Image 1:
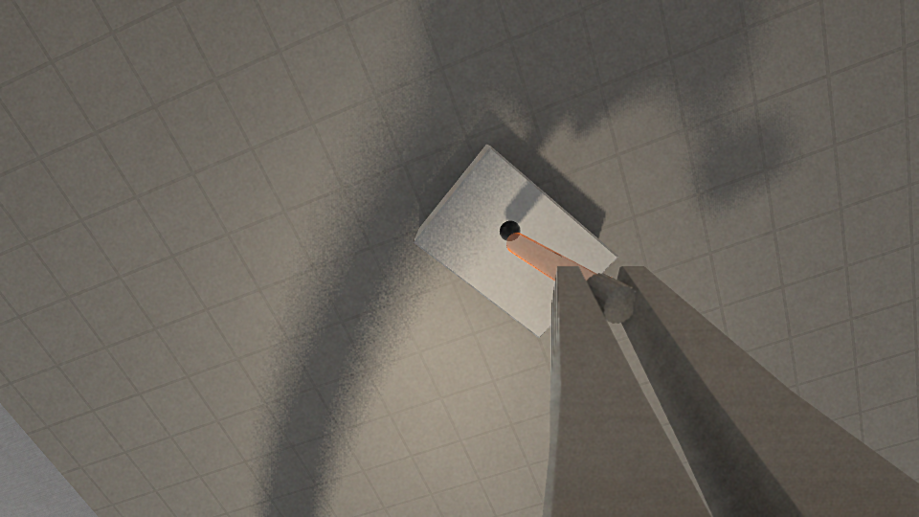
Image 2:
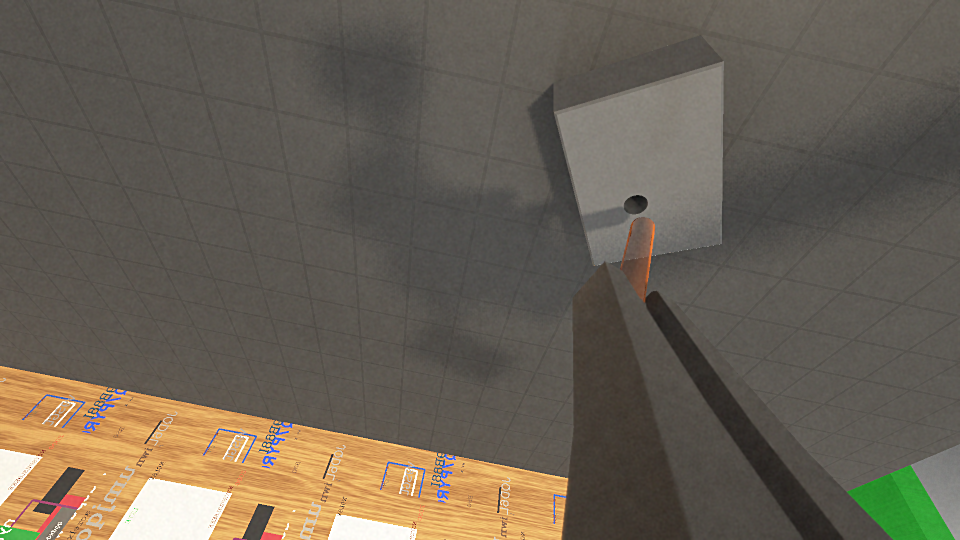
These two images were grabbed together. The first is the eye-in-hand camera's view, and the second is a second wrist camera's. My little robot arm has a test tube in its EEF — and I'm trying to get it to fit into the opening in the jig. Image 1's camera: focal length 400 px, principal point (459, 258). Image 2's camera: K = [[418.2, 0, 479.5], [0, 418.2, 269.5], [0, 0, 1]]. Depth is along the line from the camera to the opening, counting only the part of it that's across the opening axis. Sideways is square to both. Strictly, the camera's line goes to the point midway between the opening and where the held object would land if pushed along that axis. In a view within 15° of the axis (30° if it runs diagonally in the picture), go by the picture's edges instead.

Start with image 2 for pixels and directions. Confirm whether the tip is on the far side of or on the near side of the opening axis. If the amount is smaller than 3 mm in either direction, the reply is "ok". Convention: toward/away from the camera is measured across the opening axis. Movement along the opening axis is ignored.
ok
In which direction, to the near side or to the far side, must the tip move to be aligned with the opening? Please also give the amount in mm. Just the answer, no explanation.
far side, 0.9 mm
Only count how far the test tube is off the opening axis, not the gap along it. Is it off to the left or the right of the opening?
right
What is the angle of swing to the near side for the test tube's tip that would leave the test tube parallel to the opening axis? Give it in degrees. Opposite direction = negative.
+15
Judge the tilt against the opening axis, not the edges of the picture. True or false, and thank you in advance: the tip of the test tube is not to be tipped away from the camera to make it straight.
True
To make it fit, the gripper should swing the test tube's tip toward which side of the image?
Left
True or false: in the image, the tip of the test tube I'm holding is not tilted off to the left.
True
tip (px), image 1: (515, 242)
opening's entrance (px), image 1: (510, 231)
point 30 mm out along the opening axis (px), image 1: (518, 247)
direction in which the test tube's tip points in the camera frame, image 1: [-0.31, -0.30, 0.90]
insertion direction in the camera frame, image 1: [0.00, -0.30, 0.95]
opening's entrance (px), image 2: (635, 204)
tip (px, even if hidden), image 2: (642, 226)
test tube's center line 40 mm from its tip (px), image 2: (633, 276)
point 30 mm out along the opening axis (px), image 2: (646, 247)
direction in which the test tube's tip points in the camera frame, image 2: [0.38, -0.51, 0.77]
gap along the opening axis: 17.4 mm
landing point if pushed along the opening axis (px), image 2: (636, 203)
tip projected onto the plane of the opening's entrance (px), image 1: (510, 233)
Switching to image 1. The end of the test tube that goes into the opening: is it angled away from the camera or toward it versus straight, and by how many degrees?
Toward the camera, 9°
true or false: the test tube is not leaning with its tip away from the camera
true
